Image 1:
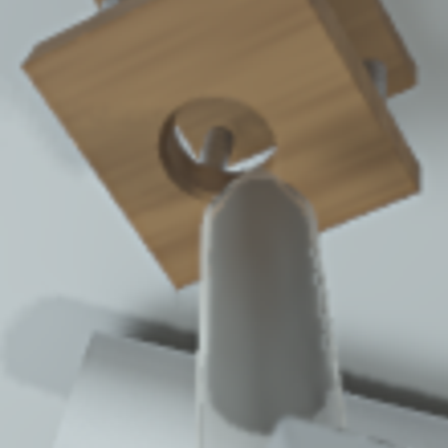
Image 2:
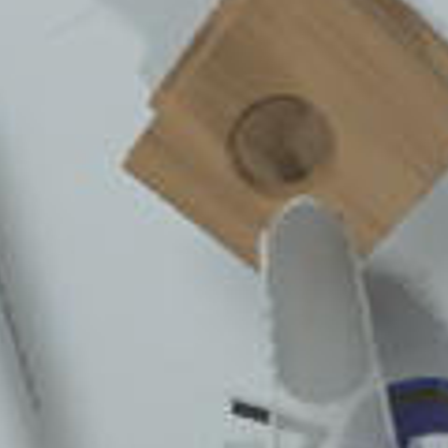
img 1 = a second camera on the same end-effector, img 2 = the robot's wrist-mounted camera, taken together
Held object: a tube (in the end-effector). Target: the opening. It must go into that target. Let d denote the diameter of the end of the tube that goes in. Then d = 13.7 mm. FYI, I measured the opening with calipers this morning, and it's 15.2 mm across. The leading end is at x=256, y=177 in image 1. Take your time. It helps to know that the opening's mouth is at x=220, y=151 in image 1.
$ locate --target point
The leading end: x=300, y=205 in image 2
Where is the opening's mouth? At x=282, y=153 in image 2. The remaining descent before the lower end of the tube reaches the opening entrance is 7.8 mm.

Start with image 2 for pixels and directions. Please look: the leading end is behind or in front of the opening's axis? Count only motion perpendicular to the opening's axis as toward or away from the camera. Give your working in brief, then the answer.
Image 2: leading end at x=300, y=205, opening at x=282, y=153
Image 1: leading end at x=256, y=177, opening at x=220, y=151
Let g be the gap along the axis, d the offset away from image 2's camera, and s the offset to the right in image 2
s ≈ 3.2 mm
In image 2 it looks 7.1 mm out along the axis: 0.32 g + 0.95 d - 0.03 s = 7.1
In image 1 it looks 2.0 mm out along the axis: 0.52 g + 0.13 d - 0.84 s = 2.0
Solving: g = 7.8 mm, d = 5.0 mm
Answer: Behind

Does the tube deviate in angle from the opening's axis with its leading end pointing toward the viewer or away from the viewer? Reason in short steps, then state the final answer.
If it were straight, the tube would be seen about 21° from end-on
It's seen about 28° from end-on
Its tail end leans 28 - 21 = 7° away from the viewer, so its leading end points toward the viewer
Answer: Toward
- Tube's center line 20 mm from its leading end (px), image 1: x=261, y=266
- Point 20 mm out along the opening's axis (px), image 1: x=197, y=235
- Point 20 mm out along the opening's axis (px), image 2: x=278, y=202
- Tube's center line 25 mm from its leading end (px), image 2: x=313, y=297
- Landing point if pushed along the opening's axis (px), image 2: x=301, y=186
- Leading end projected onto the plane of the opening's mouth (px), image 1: x=263, y=147

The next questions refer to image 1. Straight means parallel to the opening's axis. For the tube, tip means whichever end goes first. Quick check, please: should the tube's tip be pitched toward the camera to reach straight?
Yes

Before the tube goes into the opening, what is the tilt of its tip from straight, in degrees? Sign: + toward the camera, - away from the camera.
-3°
